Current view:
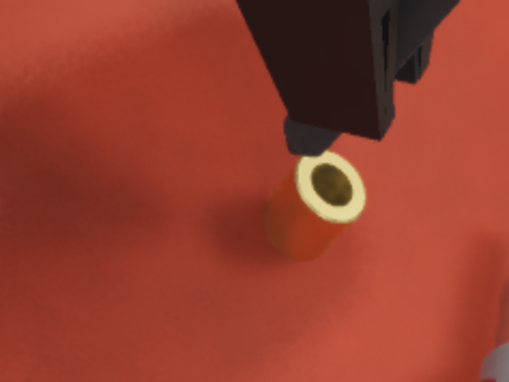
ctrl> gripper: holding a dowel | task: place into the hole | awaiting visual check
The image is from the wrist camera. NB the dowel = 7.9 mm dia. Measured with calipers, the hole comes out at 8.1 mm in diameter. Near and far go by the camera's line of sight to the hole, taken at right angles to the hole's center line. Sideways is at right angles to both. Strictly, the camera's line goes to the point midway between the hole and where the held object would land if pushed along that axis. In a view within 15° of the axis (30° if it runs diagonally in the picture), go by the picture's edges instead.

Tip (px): [292, 150]
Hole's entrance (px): [332, 185]
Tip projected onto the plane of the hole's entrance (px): [284, 160]
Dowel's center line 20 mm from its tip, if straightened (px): [351, 73]
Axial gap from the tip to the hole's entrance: 2.9 mm
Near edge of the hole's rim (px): [320, 199]
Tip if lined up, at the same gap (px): [340, 176]
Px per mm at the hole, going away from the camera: 4.4
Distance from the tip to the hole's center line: 8.9 mm
